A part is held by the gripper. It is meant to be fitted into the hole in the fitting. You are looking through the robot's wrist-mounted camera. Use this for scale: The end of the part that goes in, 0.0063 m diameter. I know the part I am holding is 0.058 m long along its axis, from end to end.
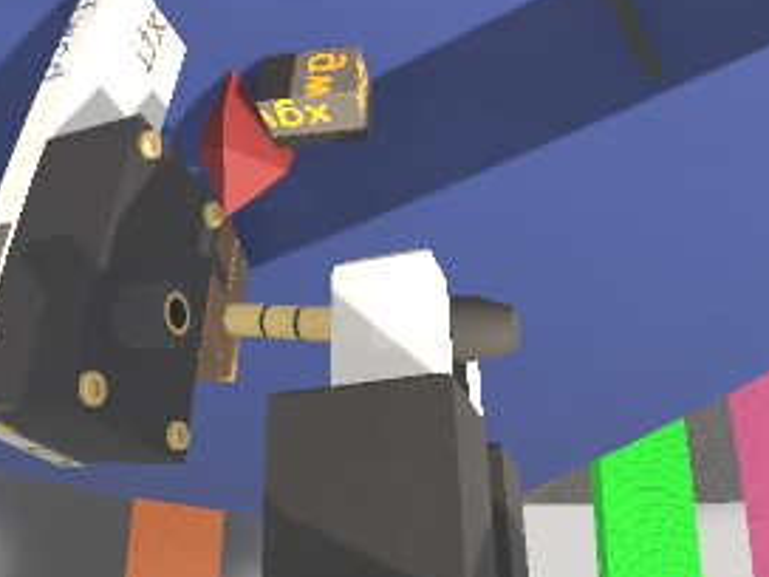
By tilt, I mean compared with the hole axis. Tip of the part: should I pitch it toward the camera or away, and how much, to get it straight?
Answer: Toward, 5.8°
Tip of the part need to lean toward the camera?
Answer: Yes
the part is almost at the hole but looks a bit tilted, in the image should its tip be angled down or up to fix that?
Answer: its tip should be angled down.
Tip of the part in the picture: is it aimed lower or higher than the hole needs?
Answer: higher
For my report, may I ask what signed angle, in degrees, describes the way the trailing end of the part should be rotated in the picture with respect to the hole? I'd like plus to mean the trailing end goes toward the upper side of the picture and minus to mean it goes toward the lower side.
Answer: +7.4°
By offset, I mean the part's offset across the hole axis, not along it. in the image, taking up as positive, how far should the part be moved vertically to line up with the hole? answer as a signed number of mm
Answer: +2 mm
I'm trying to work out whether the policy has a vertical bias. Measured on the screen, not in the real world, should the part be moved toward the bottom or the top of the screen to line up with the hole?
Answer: Top
